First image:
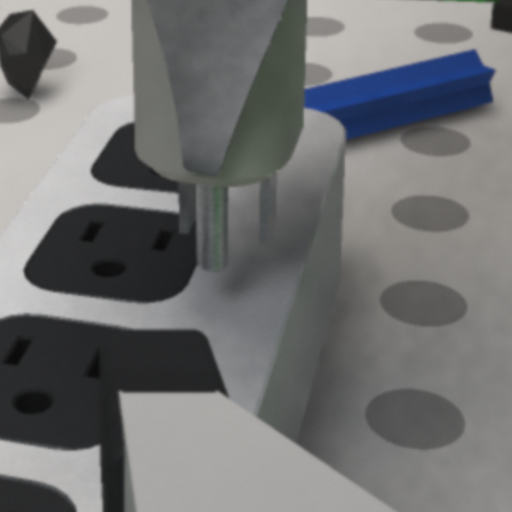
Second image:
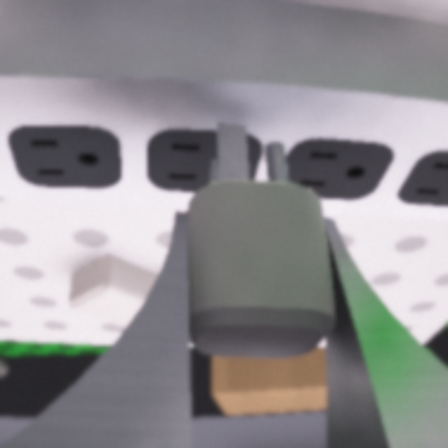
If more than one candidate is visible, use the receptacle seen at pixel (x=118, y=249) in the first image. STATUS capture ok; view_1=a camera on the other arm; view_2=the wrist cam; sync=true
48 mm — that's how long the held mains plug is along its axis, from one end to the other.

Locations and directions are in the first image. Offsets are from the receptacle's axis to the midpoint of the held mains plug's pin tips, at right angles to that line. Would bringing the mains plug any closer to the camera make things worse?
Yes
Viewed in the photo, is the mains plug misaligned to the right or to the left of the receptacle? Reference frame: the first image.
Right
